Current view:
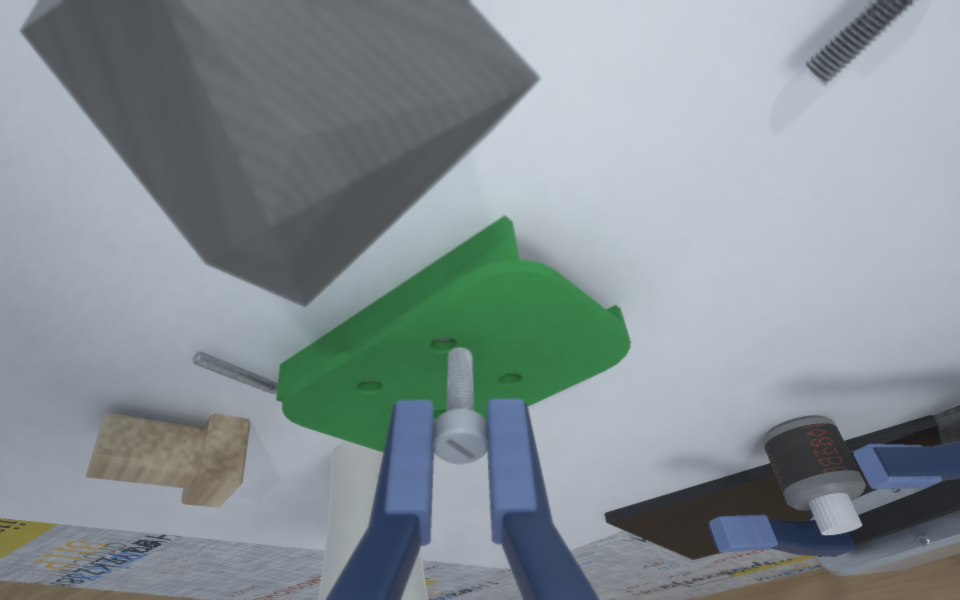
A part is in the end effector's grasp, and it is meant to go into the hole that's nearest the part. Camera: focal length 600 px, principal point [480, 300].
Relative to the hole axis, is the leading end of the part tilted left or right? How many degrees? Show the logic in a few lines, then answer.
Leading end at [460, 356]
20 mm back along its center line: [460, 419]
If it were straight, that would be at [467, 432]
The difference has a component of 6.2 px left
At about 4.58 px/mm, that's 6.2 / 4.58 = 1.4 mm
Its back end leans asin(1.4 / 20) = 4° that way, so its leading end points right
Answer: Right, 4°
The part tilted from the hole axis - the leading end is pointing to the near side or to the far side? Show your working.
If it were straight, the part would be seen about 58° from end-on
It's seen about 43° from end-on
Its back end leans 58 - 43 = 15° to the near side, so its leading end points to the far side
Answer: Far side
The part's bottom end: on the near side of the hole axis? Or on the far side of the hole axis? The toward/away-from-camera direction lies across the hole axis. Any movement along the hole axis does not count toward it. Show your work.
Leading end at [460, 356], hole at [443, 345]
Gap along the axis ≈ 6.5 mm
Pushed straight in, it lands at [457, 333]
Its miss has a component of 10.1 px to the near side
Scale that way ≈ 2.18 px/mm
Offset = 10.1 / 2.18 = 4.6 mm
Answer: Near side
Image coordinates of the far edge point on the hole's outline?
[444, 352]
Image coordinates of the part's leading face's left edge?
[448, 356]
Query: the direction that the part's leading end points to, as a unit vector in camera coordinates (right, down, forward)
[-0.03, -0.61, 0.79]
